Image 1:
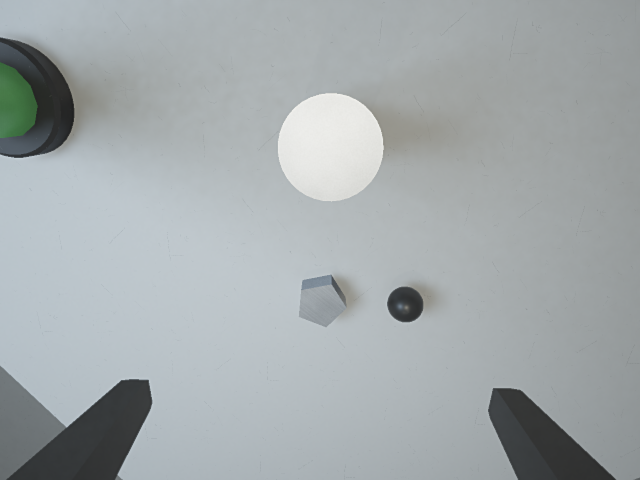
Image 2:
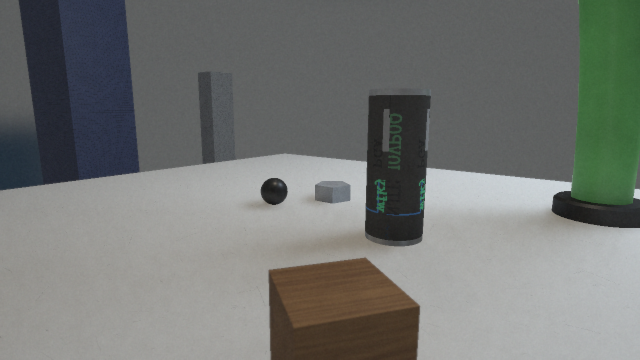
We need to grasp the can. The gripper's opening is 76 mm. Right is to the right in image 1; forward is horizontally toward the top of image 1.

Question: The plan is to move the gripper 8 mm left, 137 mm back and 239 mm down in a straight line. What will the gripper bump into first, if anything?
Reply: Nothing
